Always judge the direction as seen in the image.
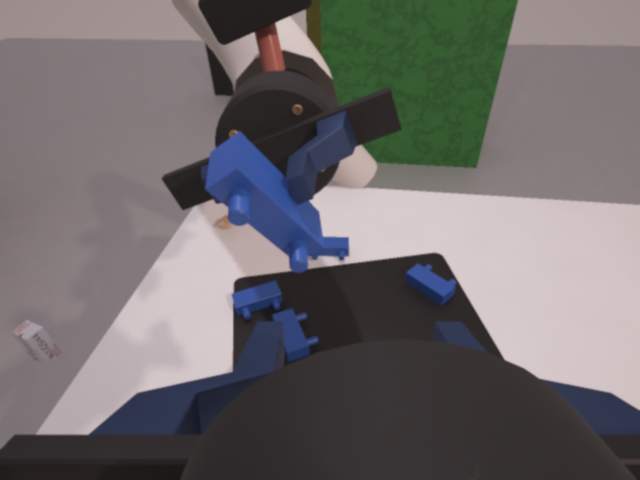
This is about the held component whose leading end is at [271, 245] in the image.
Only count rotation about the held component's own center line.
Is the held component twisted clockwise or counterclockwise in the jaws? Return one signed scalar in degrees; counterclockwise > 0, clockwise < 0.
14
